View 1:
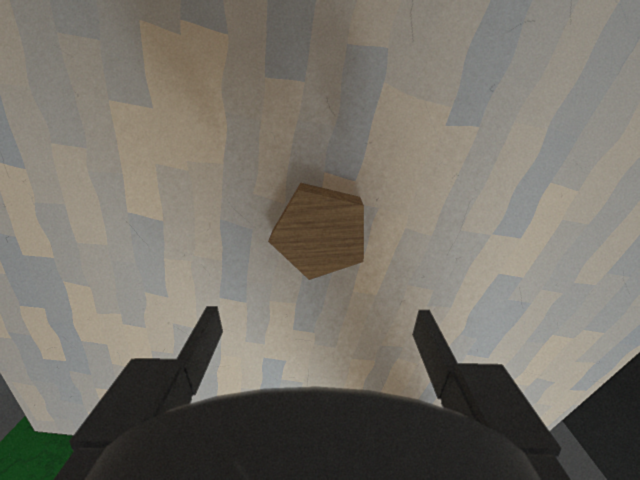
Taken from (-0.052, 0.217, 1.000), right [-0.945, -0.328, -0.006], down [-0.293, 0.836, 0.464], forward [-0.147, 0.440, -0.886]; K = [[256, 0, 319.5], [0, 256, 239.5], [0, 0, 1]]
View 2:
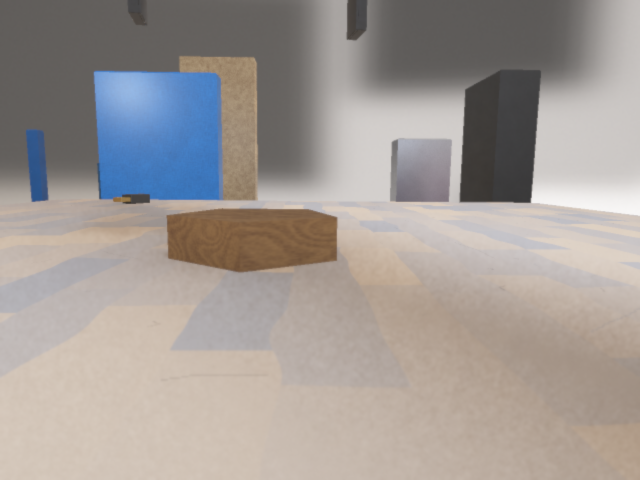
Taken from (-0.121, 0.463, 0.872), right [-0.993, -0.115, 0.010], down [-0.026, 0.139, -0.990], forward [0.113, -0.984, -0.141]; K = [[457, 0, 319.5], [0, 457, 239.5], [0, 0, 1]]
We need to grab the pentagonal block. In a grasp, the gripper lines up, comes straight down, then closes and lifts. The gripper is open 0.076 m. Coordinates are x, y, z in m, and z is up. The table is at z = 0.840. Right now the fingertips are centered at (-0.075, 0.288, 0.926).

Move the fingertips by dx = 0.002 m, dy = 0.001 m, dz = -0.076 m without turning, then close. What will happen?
It's held firmly, and lifts cleanly.

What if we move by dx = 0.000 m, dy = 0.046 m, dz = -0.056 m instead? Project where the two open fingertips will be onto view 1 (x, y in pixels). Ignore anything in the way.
(239, 305) and (353, 306)

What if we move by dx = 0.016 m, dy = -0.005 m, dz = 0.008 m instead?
(169, 315) and (389, 318)

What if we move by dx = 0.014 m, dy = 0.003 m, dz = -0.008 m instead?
(191, 302) and (374, 305)

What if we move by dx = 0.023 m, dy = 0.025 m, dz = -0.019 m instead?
(179, 314) and (336, 317)

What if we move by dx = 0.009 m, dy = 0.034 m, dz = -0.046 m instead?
(222, 298) and (349, 300)

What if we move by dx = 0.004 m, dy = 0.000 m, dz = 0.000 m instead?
(211, 316) and (406, 319)

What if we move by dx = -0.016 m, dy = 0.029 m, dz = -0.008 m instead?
(250, 357) and (409, 360)

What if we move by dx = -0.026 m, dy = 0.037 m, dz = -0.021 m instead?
(272, 349) and (412, 351)
